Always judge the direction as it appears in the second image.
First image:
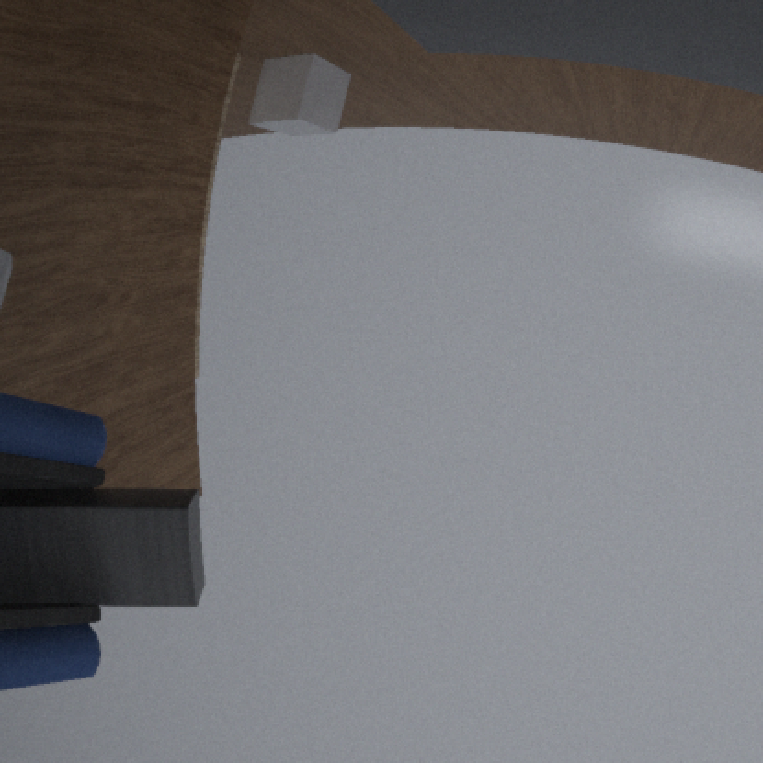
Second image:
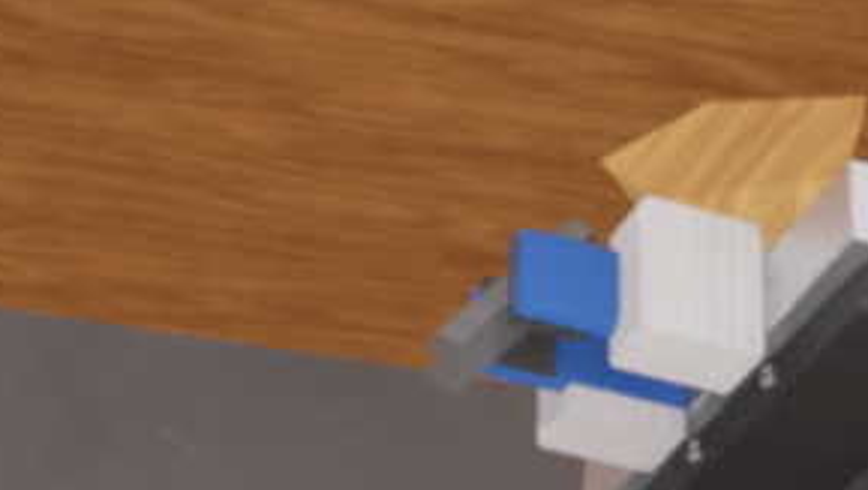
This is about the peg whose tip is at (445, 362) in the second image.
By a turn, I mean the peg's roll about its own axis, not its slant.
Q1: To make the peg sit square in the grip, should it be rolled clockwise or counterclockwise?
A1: Clockwise

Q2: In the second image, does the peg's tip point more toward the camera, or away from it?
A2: Toward

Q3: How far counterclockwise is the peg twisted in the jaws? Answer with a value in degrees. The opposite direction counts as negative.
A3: 28.0
